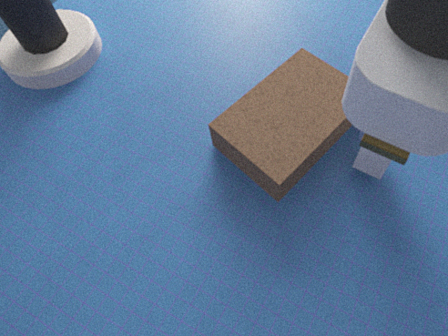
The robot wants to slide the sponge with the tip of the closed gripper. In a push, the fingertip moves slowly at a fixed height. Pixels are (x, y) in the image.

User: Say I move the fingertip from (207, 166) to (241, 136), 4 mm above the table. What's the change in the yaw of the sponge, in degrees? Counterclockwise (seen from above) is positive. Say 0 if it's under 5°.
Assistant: -9
